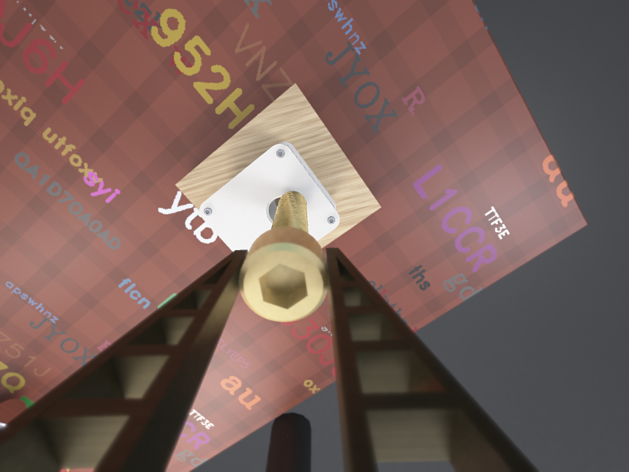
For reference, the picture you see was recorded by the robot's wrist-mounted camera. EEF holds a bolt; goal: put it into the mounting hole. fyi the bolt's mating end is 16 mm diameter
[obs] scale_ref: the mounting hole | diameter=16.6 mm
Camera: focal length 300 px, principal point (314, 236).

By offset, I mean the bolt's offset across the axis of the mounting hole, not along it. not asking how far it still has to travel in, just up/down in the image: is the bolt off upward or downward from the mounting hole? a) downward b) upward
b
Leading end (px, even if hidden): (292, 204)
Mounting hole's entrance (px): (282, 211)
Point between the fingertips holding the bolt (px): (287, 256)
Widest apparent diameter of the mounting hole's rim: 29 px
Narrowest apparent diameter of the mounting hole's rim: 27 px
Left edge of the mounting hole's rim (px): (268, 211)
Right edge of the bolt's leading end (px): (305, 204)
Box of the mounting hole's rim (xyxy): [268, 197, 297, 225]
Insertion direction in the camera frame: [-0.01, -0.33, 0.94]
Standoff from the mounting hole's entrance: 2 mm
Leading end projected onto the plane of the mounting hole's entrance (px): (293, 203)
